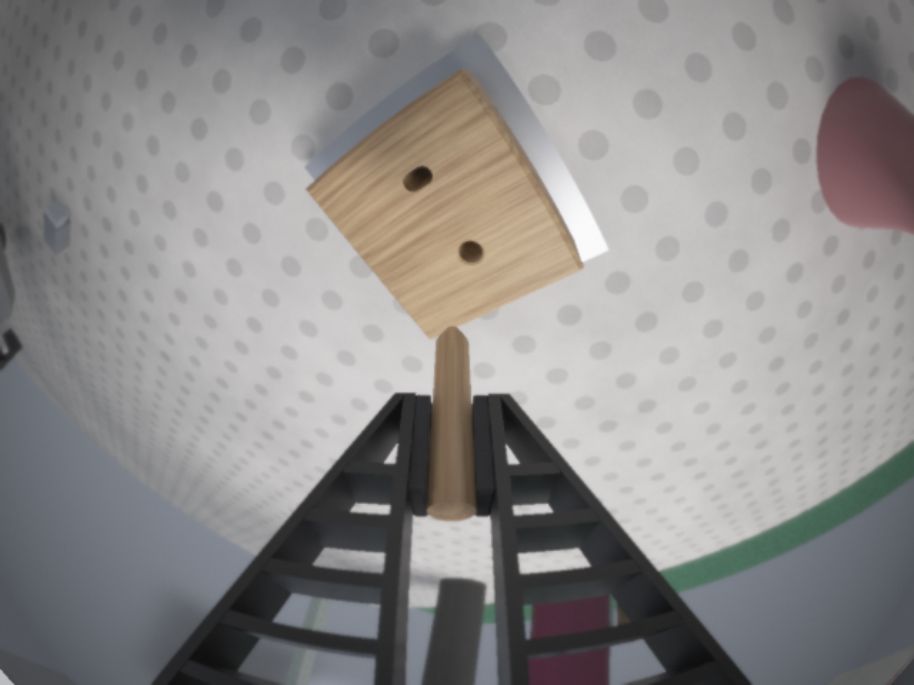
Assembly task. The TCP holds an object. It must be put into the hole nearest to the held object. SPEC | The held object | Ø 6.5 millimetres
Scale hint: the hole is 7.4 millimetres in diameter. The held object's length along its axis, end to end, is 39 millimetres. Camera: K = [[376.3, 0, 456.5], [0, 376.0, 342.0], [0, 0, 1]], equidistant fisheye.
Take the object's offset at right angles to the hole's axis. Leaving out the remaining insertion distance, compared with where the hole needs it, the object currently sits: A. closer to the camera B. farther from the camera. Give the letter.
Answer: A
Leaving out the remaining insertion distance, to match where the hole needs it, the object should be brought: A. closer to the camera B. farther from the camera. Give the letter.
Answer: B
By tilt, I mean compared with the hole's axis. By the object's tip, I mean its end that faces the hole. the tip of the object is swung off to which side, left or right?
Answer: left
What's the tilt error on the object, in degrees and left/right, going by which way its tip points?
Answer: 8° left
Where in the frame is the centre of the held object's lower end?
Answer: (452, 332)
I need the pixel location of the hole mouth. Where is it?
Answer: (470, 252)
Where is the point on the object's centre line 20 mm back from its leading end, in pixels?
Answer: (452, 406)
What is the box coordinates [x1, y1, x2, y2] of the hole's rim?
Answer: [458, 241, 482, 263]
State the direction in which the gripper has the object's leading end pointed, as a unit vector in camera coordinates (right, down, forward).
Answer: [-0.01, -0.63, 0.78]
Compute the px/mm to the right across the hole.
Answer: 3.3
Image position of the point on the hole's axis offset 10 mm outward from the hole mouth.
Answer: (466, 267)
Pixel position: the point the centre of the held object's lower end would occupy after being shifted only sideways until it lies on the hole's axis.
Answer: (447, 338)
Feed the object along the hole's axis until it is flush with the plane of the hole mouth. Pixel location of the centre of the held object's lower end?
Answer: (473, 247)
